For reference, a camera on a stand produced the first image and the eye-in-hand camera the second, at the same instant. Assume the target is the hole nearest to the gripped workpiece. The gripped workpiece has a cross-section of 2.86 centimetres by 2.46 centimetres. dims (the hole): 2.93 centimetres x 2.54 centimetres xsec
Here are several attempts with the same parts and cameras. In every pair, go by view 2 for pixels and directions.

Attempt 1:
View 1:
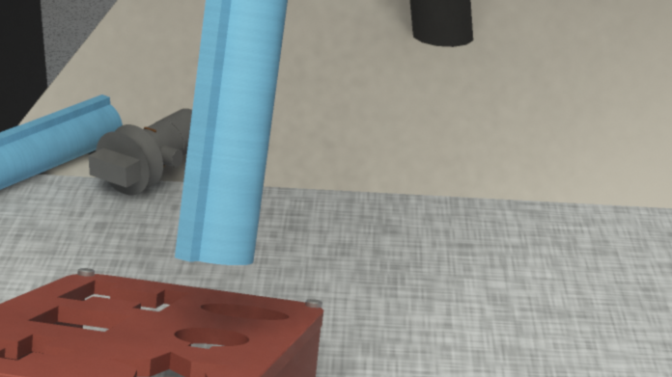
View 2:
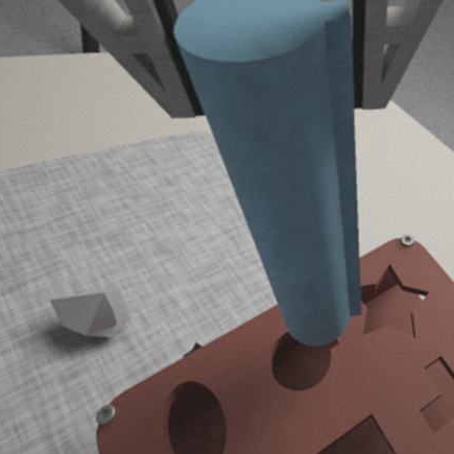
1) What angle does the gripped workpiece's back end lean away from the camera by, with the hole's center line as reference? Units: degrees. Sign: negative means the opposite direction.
1
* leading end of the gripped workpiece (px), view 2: [317, 312]
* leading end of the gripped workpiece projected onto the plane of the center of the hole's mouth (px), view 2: [321, 339]

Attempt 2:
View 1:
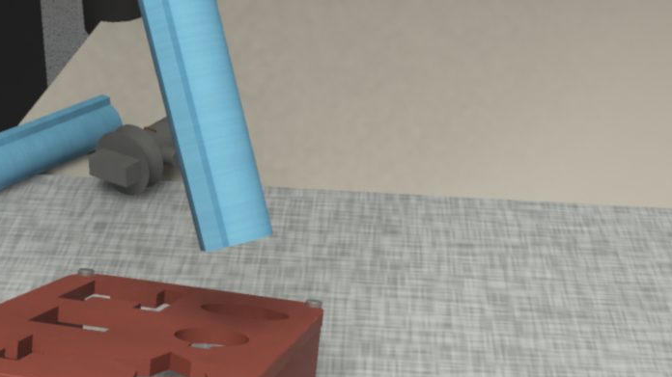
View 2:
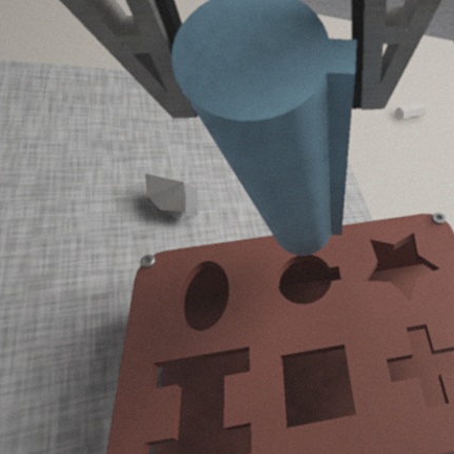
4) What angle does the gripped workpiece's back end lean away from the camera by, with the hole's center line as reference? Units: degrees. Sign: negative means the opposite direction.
-20
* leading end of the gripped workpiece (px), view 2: [303, 225]
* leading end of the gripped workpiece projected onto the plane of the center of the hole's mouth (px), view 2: [309, 265]

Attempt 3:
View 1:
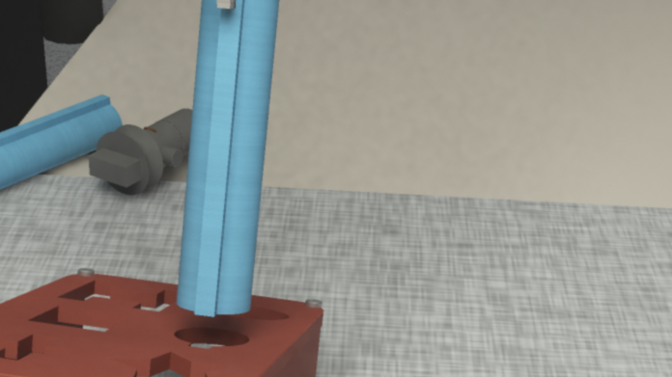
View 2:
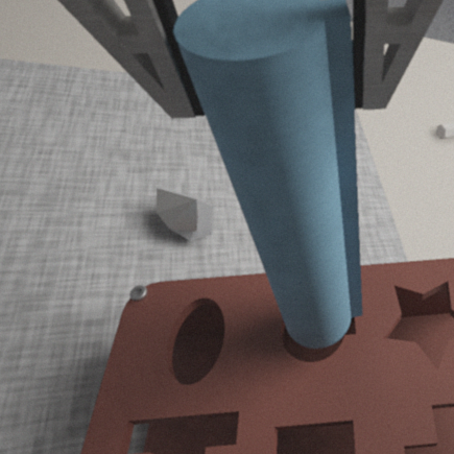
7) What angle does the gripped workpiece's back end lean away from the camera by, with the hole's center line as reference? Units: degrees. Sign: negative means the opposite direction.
0
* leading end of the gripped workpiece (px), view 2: [318, 314]
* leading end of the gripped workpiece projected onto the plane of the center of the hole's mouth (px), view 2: [320, 327]
